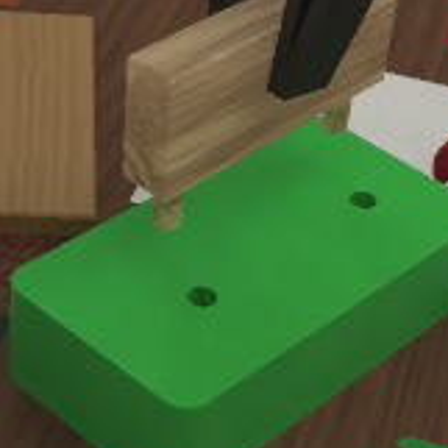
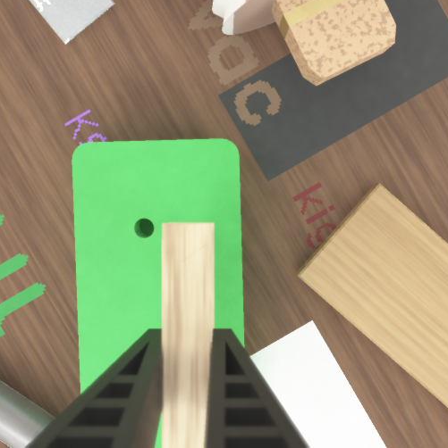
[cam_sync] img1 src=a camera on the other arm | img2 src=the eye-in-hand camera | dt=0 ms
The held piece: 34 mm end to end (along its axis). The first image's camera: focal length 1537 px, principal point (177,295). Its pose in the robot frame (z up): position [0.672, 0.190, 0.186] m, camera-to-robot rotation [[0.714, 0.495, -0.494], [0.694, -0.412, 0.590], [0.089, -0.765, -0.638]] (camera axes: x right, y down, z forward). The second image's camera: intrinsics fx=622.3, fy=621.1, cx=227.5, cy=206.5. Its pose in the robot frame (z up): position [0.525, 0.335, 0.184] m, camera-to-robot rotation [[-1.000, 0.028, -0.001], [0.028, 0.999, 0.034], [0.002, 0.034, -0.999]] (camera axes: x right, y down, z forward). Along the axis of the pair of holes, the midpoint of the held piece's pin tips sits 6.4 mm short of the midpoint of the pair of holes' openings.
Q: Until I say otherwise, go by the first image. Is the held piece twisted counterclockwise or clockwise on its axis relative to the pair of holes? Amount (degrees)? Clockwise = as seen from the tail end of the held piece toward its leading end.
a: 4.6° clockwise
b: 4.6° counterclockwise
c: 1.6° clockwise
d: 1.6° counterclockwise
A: c
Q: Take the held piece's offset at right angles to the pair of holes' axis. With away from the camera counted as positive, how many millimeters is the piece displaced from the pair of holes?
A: 11 mm
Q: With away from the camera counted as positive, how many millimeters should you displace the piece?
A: -11 mm
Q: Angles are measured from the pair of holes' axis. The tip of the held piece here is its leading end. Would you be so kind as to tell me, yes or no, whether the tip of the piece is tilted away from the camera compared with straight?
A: Yes
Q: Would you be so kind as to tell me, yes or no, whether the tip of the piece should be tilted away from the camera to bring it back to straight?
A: No
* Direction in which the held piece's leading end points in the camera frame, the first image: [-0.05, 0.74, 0.67]
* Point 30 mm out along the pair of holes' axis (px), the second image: (129,338)
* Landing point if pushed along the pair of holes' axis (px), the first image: (249,201)
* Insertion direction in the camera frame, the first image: [-0.09, 0.76, 0.64]
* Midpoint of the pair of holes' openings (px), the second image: (146,310)
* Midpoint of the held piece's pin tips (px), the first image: (254,173)
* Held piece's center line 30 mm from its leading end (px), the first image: (269,30)
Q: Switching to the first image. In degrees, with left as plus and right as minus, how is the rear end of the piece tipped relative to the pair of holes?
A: +1.8°
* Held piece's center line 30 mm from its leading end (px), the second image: (187,359)
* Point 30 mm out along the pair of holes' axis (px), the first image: (311,102)
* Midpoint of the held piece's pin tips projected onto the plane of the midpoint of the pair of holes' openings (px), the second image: (196,326)
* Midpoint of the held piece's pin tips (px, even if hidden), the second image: (195,332)
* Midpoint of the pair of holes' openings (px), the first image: (286,246)
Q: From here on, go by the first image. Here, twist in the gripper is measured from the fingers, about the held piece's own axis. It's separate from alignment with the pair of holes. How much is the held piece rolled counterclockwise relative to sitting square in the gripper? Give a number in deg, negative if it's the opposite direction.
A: 0.0
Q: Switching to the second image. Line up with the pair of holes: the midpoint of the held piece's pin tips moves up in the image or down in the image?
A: Up
